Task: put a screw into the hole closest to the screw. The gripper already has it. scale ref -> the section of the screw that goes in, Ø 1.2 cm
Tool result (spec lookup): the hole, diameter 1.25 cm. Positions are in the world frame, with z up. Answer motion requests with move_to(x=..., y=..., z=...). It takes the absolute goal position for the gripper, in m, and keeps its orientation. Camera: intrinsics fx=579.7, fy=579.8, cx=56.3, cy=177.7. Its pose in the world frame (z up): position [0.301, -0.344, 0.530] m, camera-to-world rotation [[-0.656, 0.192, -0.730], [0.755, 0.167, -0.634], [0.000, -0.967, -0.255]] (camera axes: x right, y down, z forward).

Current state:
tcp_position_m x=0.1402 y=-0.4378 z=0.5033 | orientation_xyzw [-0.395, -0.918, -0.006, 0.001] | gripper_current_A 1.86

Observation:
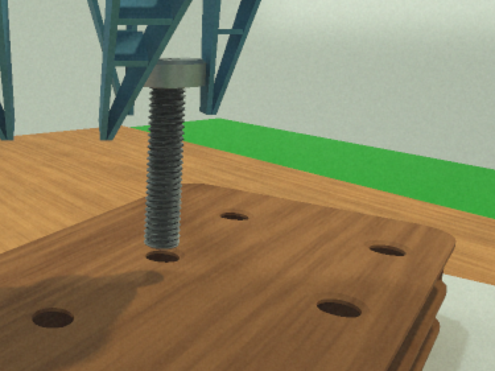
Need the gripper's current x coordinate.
0.1402
